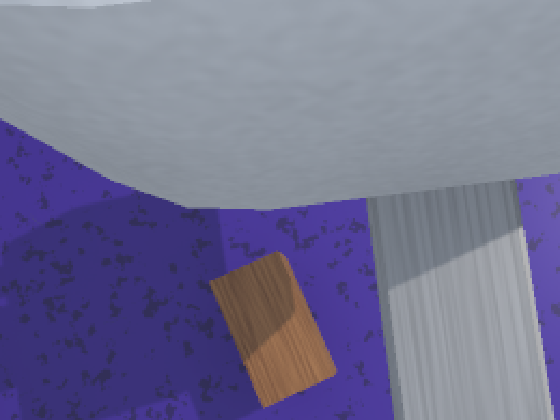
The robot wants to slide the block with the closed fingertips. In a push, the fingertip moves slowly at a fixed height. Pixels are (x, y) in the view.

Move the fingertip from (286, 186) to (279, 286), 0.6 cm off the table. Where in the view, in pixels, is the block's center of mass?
(275, 328)

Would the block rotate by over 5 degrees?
No
